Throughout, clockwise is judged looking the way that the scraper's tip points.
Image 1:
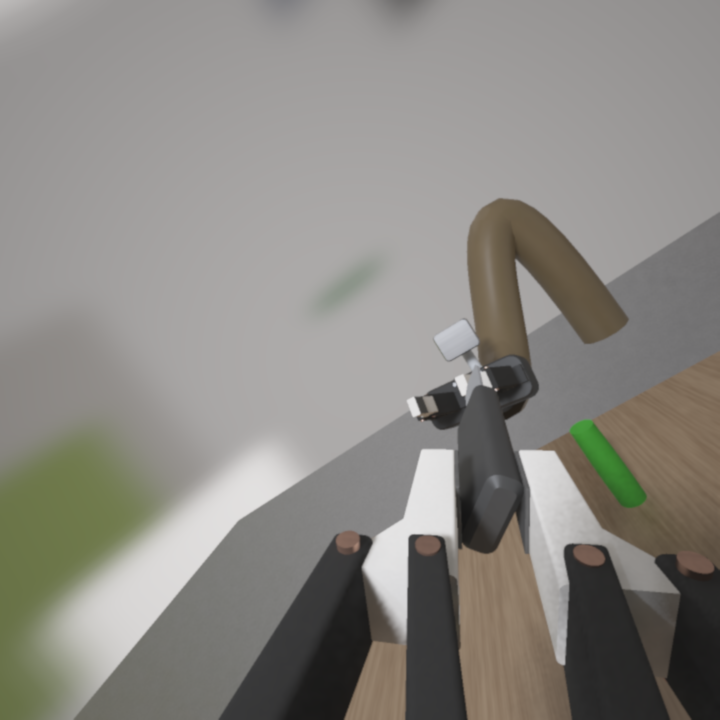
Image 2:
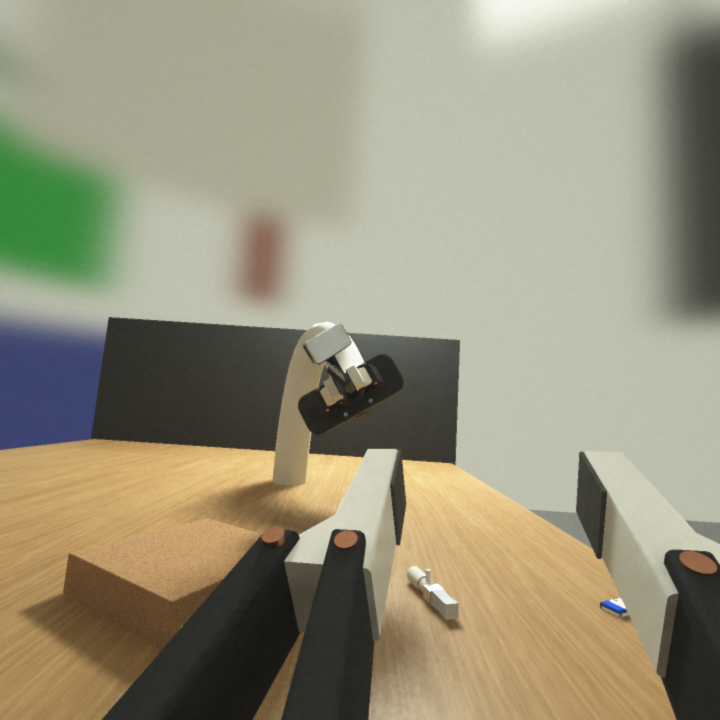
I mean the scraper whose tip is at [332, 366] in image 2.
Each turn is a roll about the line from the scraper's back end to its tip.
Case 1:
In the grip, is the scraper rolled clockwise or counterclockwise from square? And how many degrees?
21° clockwise

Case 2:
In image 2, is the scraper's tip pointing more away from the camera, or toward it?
toward

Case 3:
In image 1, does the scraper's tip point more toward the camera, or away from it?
away
